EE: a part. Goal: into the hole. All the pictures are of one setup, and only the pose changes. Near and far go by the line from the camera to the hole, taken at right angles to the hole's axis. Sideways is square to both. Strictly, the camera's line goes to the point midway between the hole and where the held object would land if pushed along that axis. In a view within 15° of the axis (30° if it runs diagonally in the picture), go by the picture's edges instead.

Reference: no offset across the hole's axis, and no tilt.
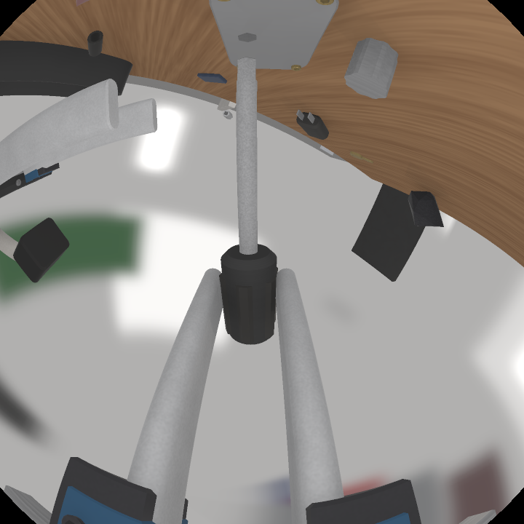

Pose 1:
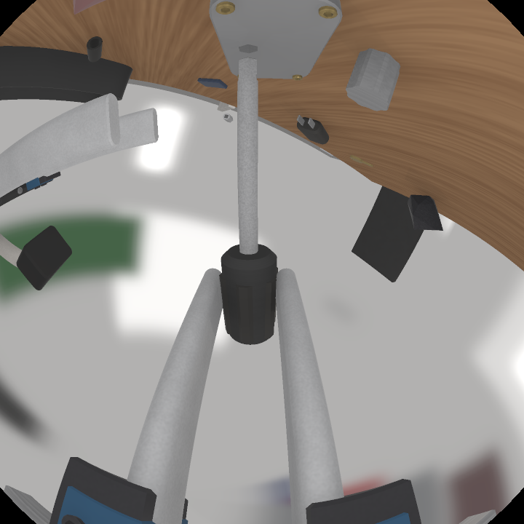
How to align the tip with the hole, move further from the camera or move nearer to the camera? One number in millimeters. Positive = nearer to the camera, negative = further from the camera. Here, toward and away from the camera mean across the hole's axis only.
0
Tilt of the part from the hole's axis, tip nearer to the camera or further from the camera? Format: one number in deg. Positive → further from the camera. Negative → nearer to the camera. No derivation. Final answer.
0
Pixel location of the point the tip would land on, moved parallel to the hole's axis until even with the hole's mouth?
(248, 49)

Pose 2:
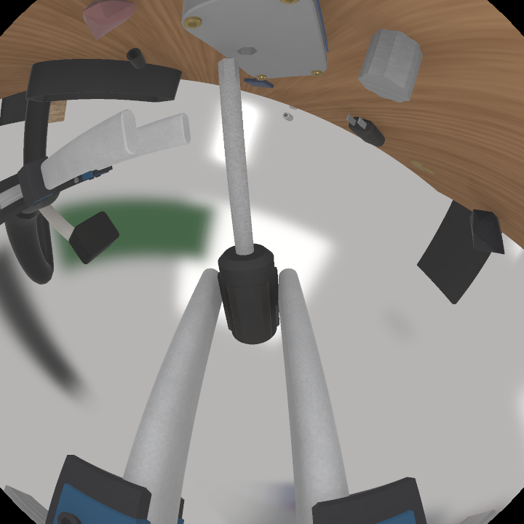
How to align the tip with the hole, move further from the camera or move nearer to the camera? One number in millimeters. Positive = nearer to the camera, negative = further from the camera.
-1
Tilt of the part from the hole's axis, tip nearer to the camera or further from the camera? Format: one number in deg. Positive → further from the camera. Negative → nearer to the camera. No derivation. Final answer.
0
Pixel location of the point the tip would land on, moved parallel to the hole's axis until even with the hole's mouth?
(228, 51)

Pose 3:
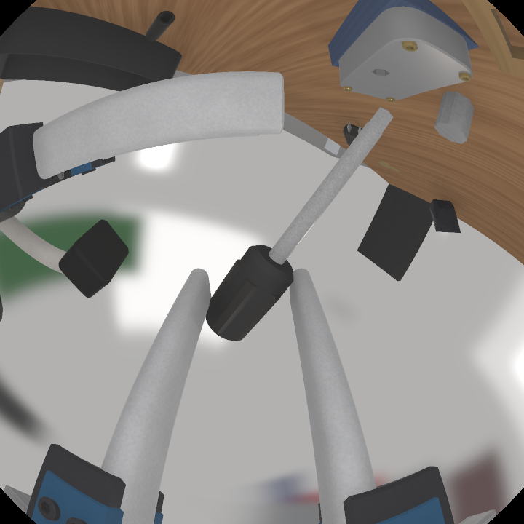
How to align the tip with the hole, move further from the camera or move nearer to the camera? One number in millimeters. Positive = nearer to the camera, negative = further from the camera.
-3
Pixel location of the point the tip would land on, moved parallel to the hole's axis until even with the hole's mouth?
(383, 70)

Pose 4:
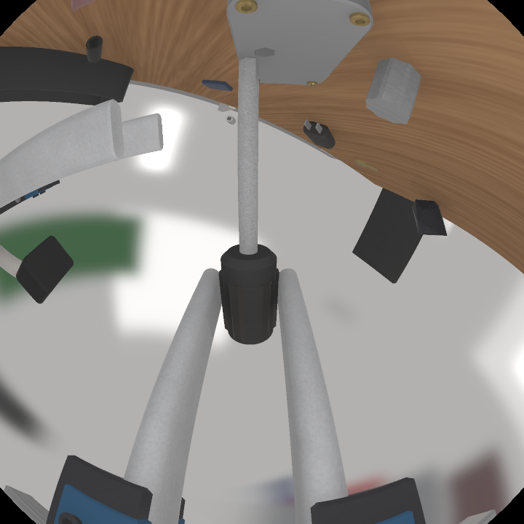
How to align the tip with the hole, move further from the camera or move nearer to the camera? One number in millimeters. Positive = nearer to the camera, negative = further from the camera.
7
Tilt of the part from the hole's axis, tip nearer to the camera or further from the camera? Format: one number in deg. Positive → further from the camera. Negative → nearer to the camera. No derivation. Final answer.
0
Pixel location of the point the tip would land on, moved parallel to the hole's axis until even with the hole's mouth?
(249, 60)
